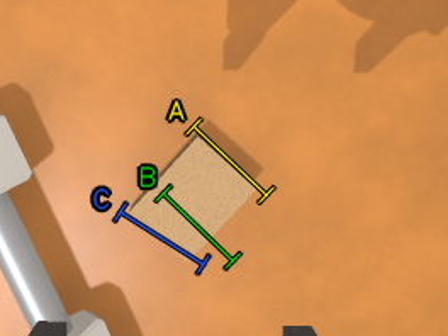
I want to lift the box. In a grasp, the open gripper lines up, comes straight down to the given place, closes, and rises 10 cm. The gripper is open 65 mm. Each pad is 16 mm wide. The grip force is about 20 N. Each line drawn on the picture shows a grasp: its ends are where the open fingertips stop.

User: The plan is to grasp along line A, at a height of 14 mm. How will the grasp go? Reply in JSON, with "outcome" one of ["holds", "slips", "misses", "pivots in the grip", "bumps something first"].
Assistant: {"outcome": "holds"}
